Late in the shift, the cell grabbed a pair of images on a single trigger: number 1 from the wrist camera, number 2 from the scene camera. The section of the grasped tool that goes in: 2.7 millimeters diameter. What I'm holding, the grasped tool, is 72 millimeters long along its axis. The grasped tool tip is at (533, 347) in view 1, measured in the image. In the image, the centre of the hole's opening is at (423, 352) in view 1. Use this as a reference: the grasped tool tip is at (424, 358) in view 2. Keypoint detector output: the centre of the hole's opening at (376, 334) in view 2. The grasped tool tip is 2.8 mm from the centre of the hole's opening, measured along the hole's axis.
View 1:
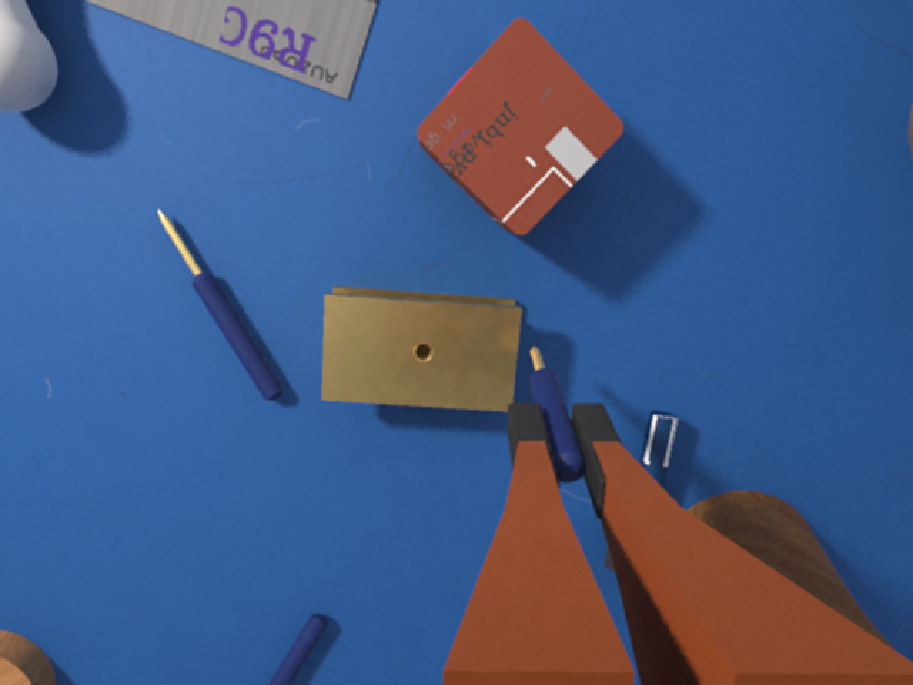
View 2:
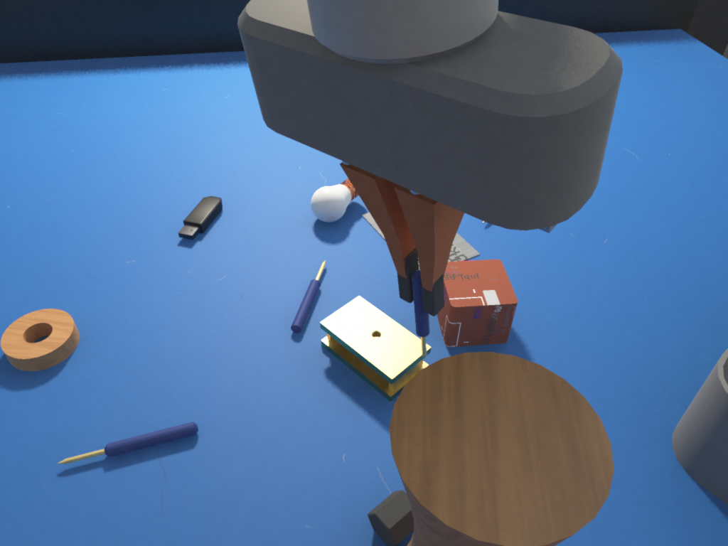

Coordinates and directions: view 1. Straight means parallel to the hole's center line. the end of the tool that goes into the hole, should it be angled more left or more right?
left

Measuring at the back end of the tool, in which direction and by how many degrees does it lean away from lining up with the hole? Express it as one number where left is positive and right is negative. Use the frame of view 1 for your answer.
+2°

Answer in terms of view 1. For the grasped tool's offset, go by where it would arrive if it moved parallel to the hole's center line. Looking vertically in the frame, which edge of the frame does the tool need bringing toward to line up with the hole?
The bottom edge

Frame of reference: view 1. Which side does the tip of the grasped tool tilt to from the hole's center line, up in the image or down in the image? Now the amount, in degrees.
up, 8°

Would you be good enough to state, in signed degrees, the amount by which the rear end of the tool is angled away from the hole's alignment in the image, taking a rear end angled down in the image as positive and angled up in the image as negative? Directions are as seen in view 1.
+8°
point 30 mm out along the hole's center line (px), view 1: (420, 378)
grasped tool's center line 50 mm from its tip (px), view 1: (555, 422)
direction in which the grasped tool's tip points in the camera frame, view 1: [0.01, -0.35, 0.94]
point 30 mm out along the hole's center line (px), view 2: (377, 298)
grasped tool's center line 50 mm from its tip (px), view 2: (420, 302)
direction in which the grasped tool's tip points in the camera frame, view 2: [0.11, 0.68, 0.72]
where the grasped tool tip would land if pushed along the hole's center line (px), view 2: (424, 361)
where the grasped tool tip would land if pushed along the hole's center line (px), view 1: (532, 345)
